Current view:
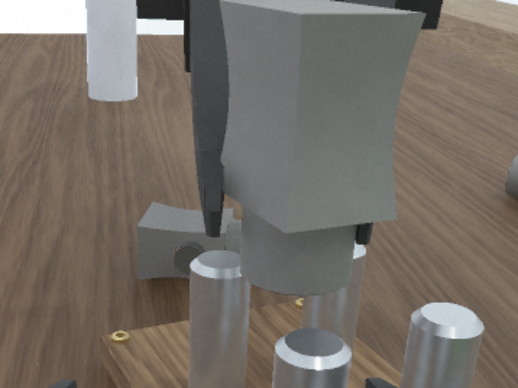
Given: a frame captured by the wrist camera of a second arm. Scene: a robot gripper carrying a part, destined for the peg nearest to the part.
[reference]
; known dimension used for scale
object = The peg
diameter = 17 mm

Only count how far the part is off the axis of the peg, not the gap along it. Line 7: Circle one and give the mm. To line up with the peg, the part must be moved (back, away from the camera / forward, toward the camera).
Back, away from the camera, 3.4 mm
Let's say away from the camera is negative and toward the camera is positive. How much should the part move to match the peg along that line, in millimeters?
-3.4 mm
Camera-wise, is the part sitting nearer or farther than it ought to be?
nearer
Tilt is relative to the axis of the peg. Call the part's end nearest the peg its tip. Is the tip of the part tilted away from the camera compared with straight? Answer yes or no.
no
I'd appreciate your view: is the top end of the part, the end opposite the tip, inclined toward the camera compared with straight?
No
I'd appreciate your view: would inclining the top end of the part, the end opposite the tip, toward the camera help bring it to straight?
Yes
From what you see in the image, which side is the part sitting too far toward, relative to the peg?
The left
